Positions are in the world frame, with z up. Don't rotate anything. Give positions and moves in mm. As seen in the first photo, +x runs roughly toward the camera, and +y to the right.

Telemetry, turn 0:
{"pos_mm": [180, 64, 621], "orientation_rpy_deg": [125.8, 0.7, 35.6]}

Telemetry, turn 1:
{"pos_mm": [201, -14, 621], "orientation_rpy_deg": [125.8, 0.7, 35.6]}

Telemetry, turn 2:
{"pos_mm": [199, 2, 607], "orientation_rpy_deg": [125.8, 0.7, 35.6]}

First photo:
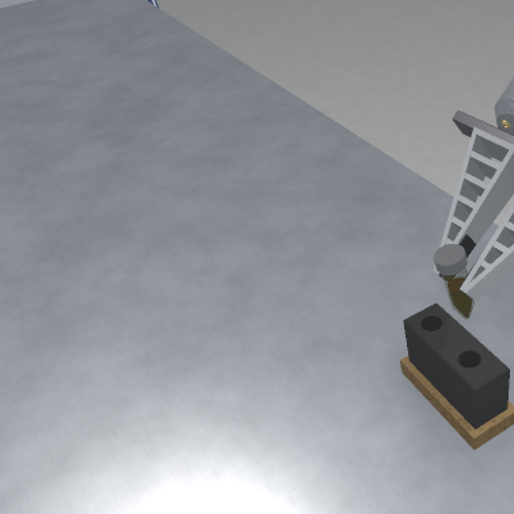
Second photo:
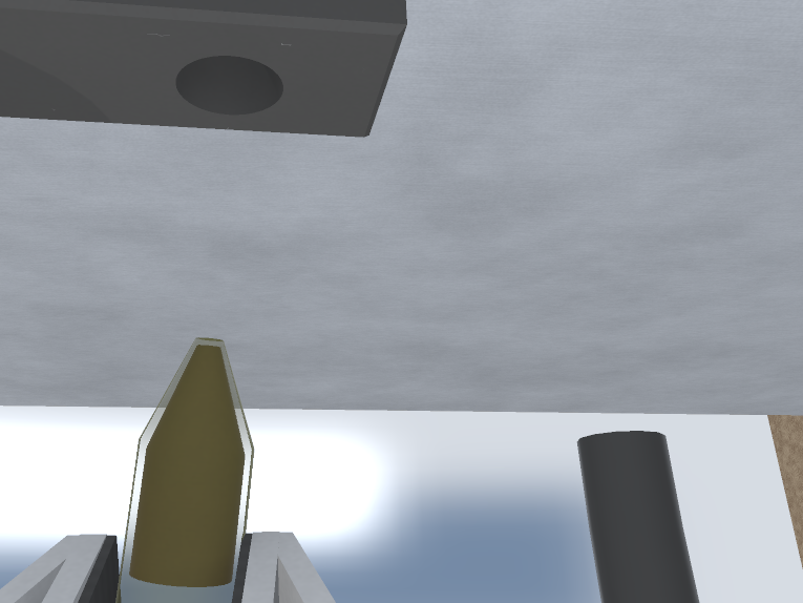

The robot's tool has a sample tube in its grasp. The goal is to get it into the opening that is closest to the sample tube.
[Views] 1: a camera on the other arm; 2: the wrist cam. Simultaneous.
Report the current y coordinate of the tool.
2
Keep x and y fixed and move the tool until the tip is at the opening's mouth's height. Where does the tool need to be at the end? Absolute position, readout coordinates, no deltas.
[199, 2, 573]
